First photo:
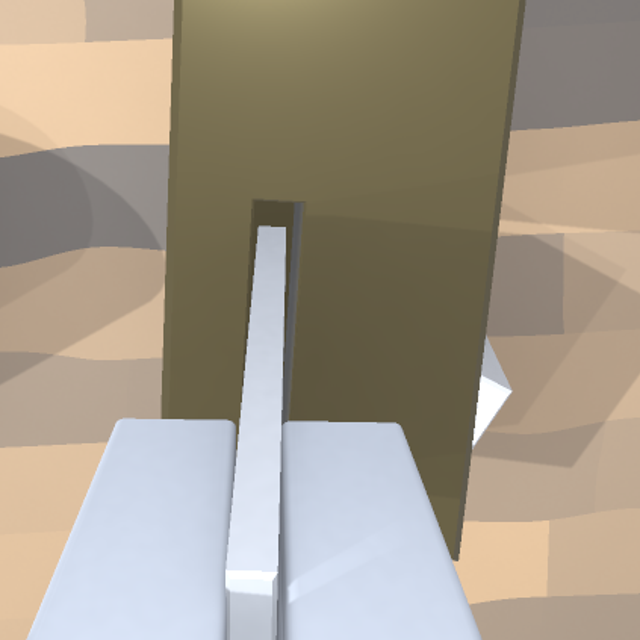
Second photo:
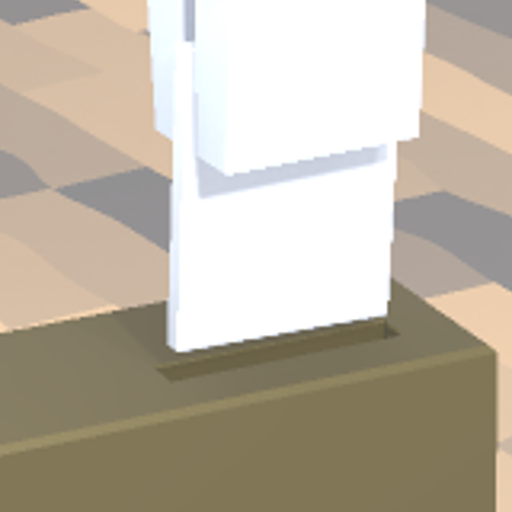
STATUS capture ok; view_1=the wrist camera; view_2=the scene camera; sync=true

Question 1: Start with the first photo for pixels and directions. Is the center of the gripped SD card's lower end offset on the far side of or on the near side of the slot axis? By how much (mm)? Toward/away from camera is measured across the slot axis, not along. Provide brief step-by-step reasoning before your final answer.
The first photo: leading end at (270, 364), slot at (270, 350)
The second photo: leading end at (278, 330), slot at (279, 350)
Let g be the gap along the axis, d the offset away from the first photo's camera, and s the offset to the right in the first photo
s ≈ 0.0 mm
In the first photo it looks 1.1 mm out along the axis: 0.52 g + 0.86 d = 1.1
In the second photo it looks 2.0 mm out along the axis: 0.92 g + 0.2 d + 0.35 s = 2.0
Solving: g = 2.2 mm, d = 0.0 mm
=> 0.0 mm
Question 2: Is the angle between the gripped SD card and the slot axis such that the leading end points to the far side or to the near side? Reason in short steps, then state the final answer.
If it were straight, the gripped SD card would be seen about 32° from end-on
It's seen about 34° from end-on
Its back end leans 34 - 32 = 2° to the far side, so its leading end points to the near side
=> near side
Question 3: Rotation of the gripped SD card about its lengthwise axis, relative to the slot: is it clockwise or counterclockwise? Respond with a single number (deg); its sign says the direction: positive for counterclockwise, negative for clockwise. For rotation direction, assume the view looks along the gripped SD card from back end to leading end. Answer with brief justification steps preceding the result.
Across its leading end, its midline runs from (256, 363) to (283, 364)
Matched to the slot, that would run from (256, 363) to (283, 365)
So it's rolled about 2° counterclockwise
=> 2
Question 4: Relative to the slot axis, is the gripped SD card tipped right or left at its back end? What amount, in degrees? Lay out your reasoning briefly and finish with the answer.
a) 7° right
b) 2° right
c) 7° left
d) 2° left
Leading end at (270, 364)
20 mm back along its center line: (259, 572)
If it were straight, that would be at (271, 562)
The difference has a component of 11.5 px left
At about 17.59 px/mm, that's 11.5 / 17.59 = 0.7 mm
Its back end leans asin(0.7 / 20) = 2° that way, so its leading end points right
=> d
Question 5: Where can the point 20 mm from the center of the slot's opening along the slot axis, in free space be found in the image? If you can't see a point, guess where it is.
(271, 534)
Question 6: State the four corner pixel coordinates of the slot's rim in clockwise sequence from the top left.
(254, 201), (303, 204), (284, 488), (239, 485)
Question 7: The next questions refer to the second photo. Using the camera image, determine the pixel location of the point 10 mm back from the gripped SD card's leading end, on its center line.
(282, 238)
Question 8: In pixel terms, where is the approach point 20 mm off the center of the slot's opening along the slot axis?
(277, 165)
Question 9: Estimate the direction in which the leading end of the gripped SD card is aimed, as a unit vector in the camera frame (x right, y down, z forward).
[0.01, 0.94, 0.34]
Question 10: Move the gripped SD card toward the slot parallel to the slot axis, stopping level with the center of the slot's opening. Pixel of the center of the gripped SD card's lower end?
(278, 350)
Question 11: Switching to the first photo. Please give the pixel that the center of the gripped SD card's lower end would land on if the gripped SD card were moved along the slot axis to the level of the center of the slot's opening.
(269, 349)
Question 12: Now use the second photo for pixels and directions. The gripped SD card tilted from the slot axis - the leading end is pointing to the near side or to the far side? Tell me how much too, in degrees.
1° to the far side
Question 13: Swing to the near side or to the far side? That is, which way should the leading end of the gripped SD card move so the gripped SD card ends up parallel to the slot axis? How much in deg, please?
1° to the near side
